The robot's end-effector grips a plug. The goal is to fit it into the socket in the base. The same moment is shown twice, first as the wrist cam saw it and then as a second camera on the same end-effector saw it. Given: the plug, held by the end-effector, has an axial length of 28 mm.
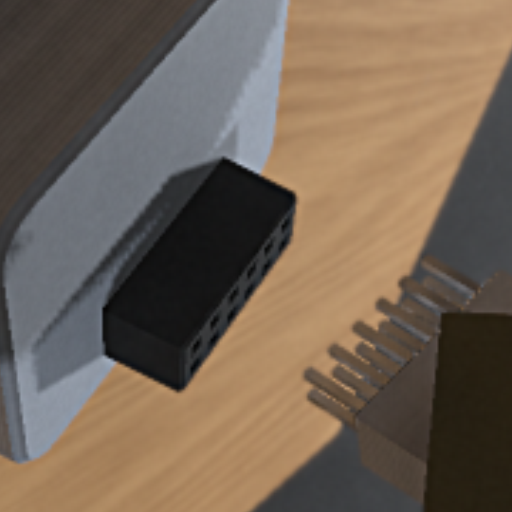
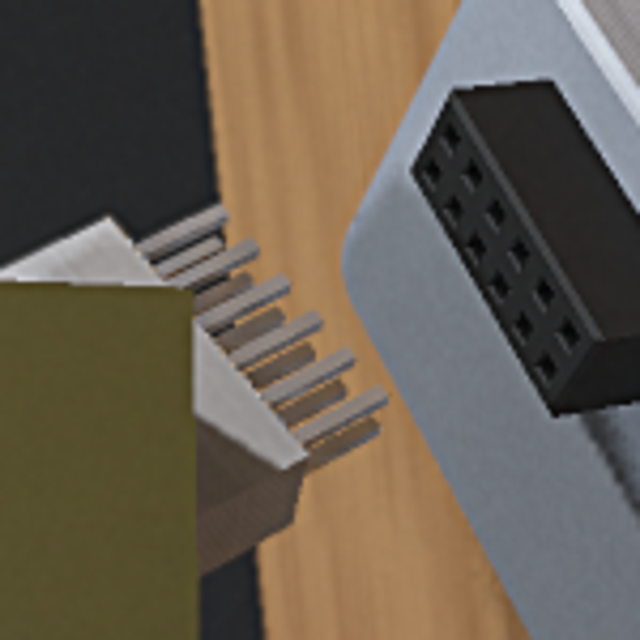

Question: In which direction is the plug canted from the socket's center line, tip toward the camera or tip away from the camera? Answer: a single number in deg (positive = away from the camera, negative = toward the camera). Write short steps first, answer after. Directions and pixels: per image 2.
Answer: If it were straight, the plug would be seen about 61° from end-on
It's seen about 64° from end-on
Its rear end leans 64 - 61 = 3° away from the camera, so its tip points toward the camera
Answer: -3
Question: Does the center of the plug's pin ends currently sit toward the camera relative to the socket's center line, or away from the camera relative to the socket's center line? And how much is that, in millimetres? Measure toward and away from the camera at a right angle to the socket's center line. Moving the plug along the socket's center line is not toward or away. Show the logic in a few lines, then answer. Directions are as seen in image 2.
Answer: Image 2: tip at (298, 317), socket at (496, 251)
Image 1: tip at (368, 325), socket at (242, 292)
Let g be the gap along the axis, d the offset away from image 2's camera, and s the offset downward in image 2
s ≈ 2.5 mm
In image 2 it looks 13.4 mm out along the axis: 0.83 g + 0.56 d - 0.01 s = 13.4
In image 1 it looks -2.7 mm across the axis (down is positive): -0.92 d + 0.39 s = -2.7
Solving: g = 13.5 mm, d = 4.0 mm
Answer: 4.0 mm away
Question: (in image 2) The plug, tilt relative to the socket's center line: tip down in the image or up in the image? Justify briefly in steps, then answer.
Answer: Tip at (298, 317)
10 mm back along its center line: (174, 382)
If it were straight, that would be at (164, 337)
The difference has a component of 46.2 px down in the image
At about 15.52 px/mm, that's 46.2 / 15.52 = 3.0 mm
Its rear end leans asin(3.0 / 10) = 17° that way, so its tip points up in the image
Answer: up
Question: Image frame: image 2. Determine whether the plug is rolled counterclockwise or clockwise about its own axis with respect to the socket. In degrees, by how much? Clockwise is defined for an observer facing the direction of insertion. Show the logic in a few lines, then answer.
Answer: Across its tip, its midline runs from (217, 224) to (384, 415)
Matched to the socket, that would run from (218, 221) to (383, 418)
So it's rolled about 2° counterclockwise
Answer: 2° counterclockwise
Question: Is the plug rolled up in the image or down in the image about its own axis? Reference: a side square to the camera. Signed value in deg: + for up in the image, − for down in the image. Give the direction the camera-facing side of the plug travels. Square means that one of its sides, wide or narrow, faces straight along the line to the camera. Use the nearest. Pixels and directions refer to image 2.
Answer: 28
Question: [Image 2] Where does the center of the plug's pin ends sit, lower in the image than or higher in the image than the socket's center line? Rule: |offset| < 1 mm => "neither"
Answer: lower
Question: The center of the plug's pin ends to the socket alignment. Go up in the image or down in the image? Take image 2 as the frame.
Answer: up
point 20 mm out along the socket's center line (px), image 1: (419, 381)
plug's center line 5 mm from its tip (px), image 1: (408, 349)
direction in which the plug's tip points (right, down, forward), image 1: [-0.82, -0.49, 0.30]
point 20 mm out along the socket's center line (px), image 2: (234, 287)
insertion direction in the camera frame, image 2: [0.90, -0.13, 0.41]
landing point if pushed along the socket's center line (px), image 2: (468, 292)
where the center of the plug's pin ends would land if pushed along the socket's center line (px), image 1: (246, 263)
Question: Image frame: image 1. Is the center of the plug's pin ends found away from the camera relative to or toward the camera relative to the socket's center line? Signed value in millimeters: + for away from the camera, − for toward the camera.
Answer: -3.8
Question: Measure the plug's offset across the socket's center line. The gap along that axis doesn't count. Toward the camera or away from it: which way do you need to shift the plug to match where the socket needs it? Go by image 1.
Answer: Away
